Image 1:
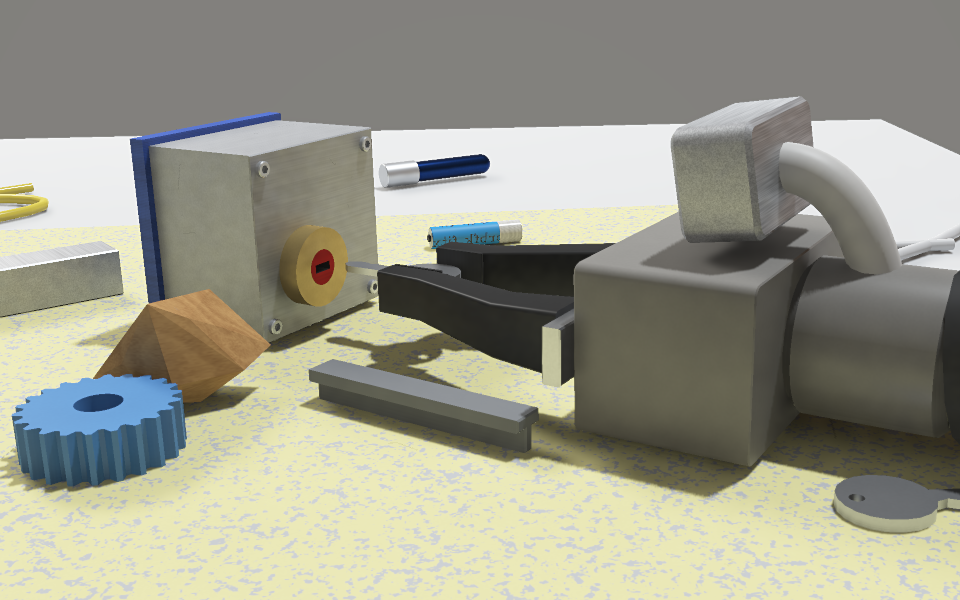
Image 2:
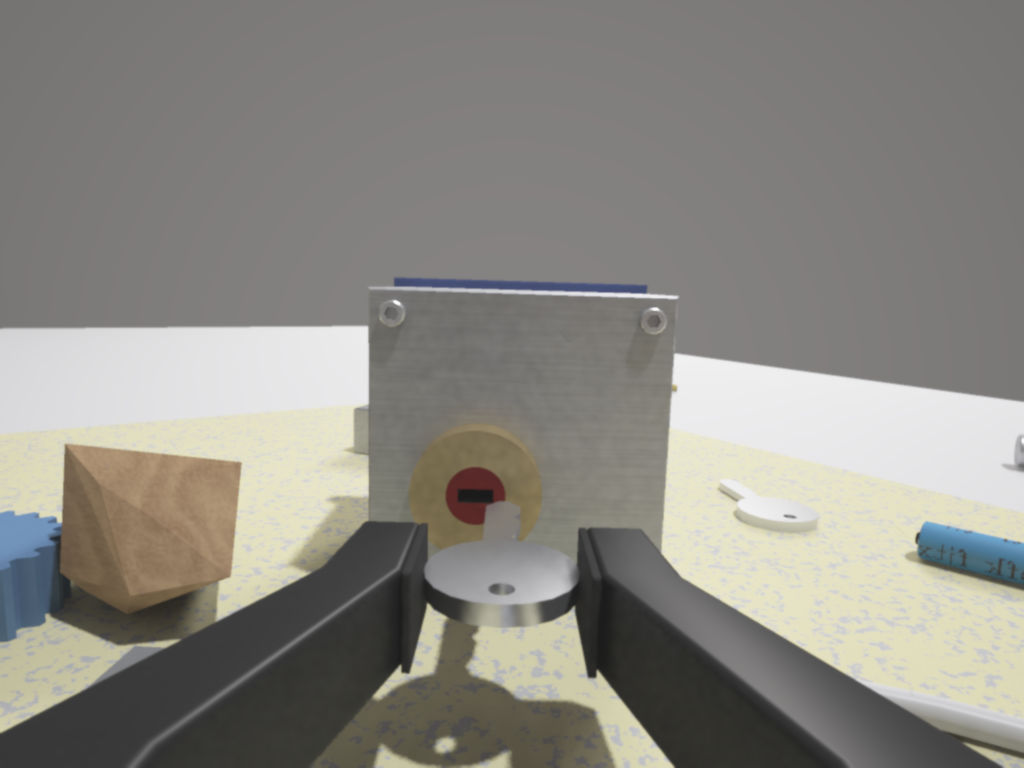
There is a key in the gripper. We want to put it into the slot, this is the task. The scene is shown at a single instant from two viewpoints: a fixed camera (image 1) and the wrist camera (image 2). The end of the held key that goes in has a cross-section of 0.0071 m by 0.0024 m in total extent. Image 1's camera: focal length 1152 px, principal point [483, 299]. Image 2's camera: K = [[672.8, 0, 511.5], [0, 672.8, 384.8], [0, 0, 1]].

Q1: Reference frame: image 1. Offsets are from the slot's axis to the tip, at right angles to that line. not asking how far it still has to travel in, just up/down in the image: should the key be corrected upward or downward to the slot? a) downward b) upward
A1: a
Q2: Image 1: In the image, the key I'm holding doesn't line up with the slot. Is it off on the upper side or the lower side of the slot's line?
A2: upper
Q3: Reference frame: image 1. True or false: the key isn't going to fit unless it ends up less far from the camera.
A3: True
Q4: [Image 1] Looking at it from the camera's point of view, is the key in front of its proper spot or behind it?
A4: behind
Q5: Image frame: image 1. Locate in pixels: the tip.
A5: [347, 265]
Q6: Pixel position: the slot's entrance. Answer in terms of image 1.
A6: [322, 267]
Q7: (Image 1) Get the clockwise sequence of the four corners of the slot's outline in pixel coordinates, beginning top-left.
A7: [315, 265], [329, 260], [329, 268], [316, 273]
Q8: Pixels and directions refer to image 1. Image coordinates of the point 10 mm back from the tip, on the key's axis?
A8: [369, 268]
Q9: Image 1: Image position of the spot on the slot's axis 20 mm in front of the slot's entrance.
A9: [366, 273]
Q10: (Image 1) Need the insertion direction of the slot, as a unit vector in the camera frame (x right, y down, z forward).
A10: [-0.85, -0.14, 0.51]
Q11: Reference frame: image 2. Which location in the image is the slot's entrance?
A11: [475, 496]
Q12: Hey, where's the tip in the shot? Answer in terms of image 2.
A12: [503, 507]
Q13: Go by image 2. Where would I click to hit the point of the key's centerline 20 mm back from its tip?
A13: [502, 543]
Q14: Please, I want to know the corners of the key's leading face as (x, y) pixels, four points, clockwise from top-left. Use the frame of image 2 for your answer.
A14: [498, 501], [509, 501], [508, 513], [498, 512]
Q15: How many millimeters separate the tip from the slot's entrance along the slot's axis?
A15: 6.3 mm
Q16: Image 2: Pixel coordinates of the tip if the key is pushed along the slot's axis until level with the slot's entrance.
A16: [504, 497]
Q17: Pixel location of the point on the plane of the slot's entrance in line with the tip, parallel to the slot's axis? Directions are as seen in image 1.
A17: [333, 263]
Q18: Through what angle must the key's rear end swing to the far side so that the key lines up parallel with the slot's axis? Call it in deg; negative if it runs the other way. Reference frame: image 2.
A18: 0
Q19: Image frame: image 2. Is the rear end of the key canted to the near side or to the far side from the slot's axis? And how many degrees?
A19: 0°
